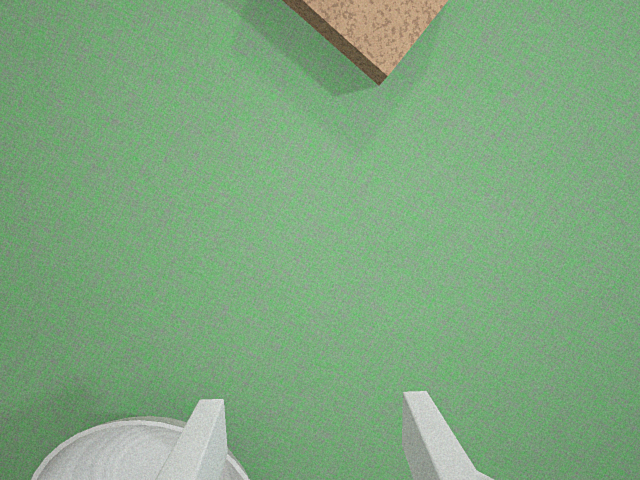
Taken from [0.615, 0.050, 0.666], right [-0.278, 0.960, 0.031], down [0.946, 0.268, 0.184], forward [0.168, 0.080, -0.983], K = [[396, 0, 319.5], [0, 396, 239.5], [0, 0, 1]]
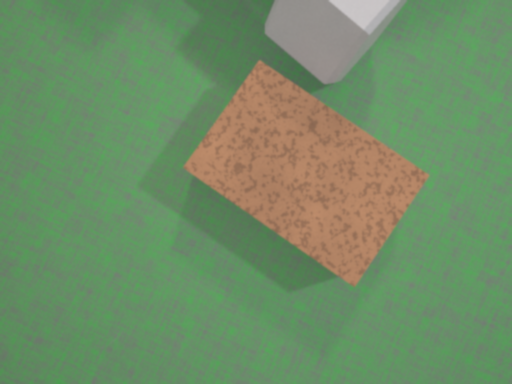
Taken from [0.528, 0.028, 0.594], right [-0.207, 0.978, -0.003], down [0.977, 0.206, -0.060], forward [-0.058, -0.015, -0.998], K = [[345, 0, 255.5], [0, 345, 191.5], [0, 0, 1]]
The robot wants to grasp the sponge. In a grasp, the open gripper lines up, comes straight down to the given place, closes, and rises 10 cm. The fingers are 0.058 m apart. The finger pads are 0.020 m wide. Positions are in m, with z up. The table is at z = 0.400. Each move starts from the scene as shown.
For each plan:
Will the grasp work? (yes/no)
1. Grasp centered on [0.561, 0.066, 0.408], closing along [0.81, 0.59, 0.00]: no
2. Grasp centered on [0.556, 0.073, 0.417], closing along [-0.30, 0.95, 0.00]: no
